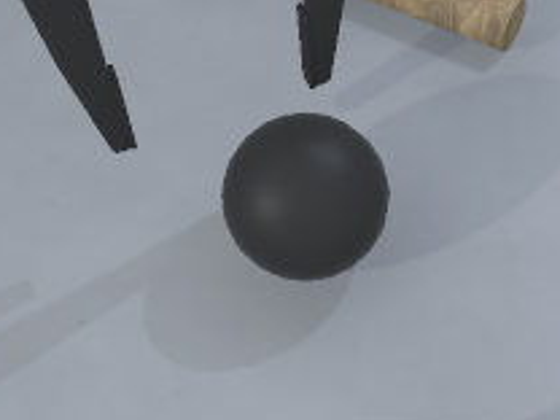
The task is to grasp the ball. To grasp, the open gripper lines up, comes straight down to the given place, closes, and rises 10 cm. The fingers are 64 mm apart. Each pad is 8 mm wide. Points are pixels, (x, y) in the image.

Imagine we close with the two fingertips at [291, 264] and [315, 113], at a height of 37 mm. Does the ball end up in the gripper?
Yes.
